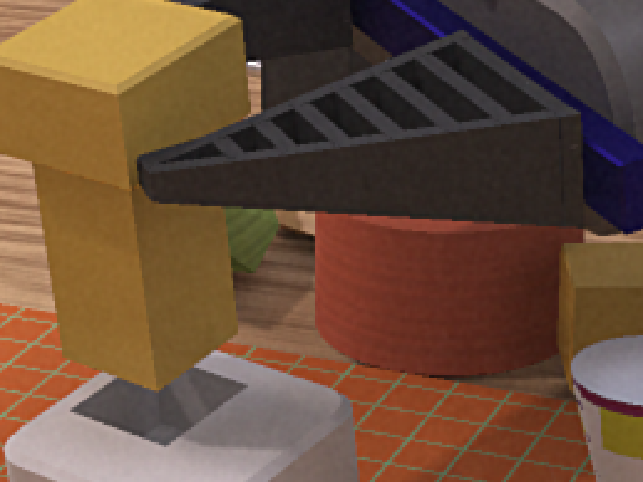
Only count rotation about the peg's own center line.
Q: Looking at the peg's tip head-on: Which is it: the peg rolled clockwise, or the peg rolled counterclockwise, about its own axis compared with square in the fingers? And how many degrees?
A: 28.1° clockwise
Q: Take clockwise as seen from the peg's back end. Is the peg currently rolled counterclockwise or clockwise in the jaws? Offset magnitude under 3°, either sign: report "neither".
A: Counterclockwise
